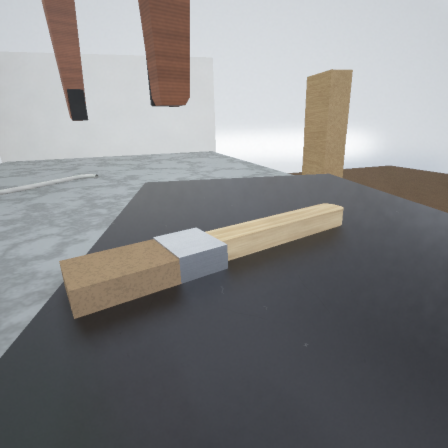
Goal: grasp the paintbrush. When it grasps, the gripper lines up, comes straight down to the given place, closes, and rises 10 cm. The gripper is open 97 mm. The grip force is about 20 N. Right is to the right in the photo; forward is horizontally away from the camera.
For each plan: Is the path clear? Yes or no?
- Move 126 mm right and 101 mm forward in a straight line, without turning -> Yes
